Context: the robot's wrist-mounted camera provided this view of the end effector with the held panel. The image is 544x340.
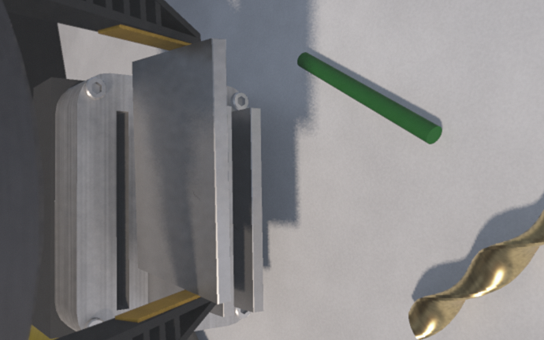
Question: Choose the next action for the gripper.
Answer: Swing the held panel's tail end 4 degrees up in the image, pivoting on its leading end. Roll it 4 degrees clockwise, as seen from its tail end. Move the held panel 13.4 mm down in the image and 1.4 mm towards the camera. Then push it straight in.
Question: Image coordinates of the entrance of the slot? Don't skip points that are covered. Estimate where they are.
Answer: (122, 209)
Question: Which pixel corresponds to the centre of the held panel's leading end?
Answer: (140, 165)
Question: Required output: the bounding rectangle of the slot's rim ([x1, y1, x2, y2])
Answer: [116, 110, 129, 310]
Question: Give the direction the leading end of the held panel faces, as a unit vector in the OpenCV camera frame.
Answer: [-0.51, -0.03, 0.86]
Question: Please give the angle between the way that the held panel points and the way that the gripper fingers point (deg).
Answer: 65 degrees
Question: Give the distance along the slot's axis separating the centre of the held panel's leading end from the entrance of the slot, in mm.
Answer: 10.1 mm
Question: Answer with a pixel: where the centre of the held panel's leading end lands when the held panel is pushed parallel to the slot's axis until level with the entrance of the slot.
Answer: (126, 166)
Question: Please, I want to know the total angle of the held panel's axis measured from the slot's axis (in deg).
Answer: 4 degrees
